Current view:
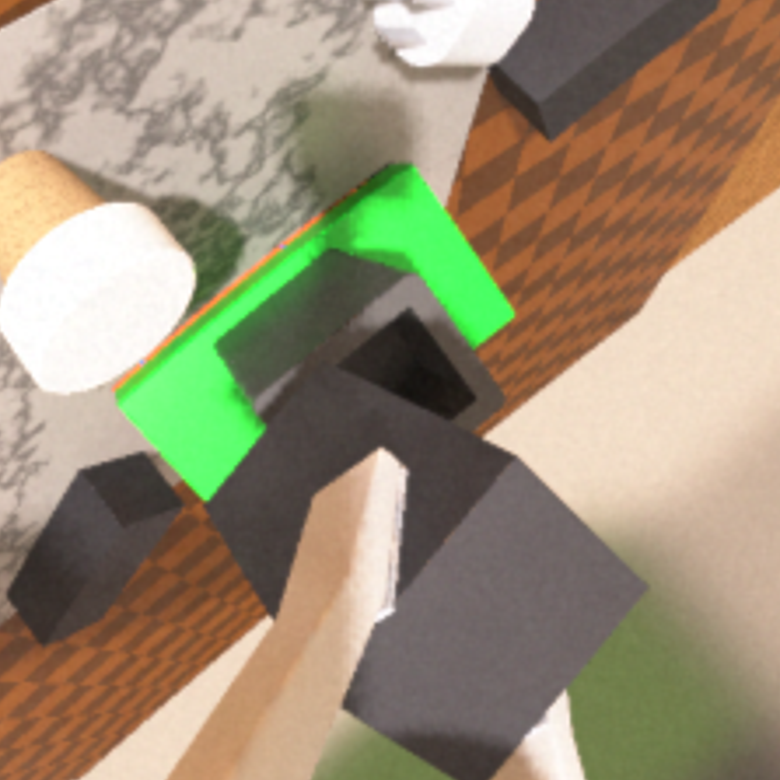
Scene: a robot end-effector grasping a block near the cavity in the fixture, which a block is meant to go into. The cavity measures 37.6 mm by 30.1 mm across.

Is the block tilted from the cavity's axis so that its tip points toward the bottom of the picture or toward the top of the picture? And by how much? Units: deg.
2° down

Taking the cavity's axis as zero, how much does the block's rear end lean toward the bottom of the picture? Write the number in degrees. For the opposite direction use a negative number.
-2

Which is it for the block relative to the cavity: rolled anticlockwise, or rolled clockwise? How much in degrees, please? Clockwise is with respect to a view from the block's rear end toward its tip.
9° anticlockwise

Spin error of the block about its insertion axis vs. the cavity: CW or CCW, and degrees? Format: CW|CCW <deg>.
CCW 9

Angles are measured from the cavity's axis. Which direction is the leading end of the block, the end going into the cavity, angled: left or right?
left

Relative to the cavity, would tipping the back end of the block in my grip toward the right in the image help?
No

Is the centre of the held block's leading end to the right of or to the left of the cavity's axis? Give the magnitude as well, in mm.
25.4 mm left

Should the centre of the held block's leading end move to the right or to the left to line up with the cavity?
right

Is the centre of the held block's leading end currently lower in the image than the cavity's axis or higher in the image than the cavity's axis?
lower

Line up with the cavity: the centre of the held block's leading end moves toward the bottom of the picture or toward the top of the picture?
up

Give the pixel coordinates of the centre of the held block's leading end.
(315, 476)

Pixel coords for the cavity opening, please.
(384, 402)

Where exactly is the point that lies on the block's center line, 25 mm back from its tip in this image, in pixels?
(354, 511)

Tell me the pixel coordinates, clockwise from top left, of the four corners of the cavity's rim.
(285, 407), (410, 305), (478, 399), (361, 497)

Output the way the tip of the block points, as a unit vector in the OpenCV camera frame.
[-0.47, -0.32, 0.82]

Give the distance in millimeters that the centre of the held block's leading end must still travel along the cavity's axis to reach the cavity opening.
36.0 mm

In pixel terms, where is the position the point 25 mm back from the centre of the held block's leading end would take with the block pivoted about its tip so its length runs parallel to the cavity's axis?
(346, 518)

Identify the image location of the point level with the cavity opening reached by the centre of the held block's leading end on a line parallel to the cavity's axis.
(281, 430)
